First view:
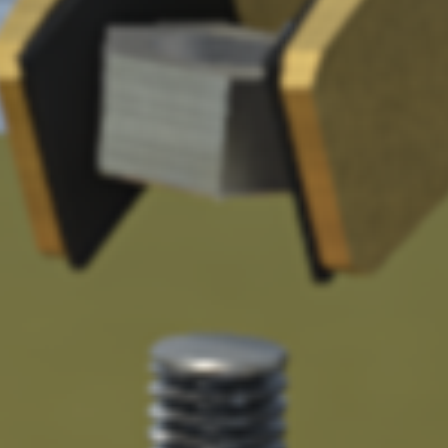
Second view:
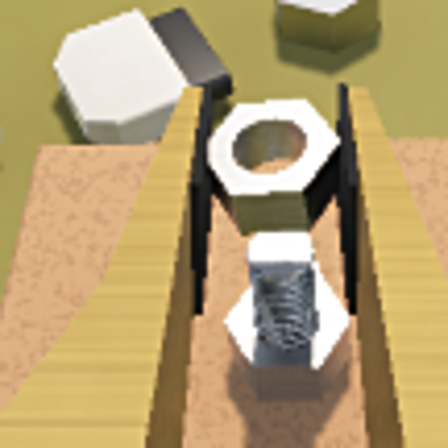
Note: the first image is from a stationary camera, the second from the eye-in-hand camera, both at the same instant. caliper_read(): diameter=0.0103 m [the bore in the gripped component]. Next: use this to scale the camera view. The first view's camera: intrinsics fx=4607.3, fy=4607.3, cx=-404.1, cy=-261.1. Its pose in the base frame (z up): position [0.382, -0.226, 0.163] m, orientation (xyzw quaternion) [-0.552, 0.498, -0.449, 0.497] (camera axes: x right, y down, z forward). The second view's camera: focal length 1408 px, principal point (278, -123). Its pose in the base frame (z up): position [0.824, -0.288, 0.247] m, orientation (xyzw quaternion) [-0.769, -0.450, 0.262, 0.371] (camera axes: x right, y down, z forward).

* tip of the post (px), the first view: (219, 348)
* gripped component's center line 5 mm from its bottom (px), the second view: (273, 163)

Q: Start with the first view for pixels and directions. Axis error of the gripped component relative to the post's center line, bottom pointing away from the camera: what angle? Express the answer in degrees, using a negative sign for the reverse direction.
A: 2

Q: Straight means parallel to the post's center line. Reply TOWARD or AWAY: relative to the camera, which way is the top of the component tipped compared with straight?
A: TOWARD
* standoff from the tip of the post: 12.9 mm
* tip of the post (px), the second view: (280, 250)
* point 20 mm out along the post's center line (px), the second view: (270, 153)
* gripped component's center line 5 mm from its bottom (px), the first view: (218, 99)

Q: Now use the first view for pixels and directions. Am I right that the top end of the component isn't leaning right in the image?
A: No
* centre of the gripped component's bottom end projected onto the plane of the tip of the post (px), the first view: (210, 347)
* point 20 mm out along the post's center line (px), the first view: (223, 68)
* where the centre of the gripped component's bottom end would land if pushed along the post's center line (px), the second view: (284, 249)
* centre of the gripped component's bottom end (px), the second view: (278, 188)

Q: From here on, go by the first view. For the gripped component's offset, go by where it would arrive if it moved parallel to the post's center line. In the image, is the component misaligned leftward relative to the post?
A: Yes
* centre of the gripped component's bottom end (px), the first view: (212, 168)
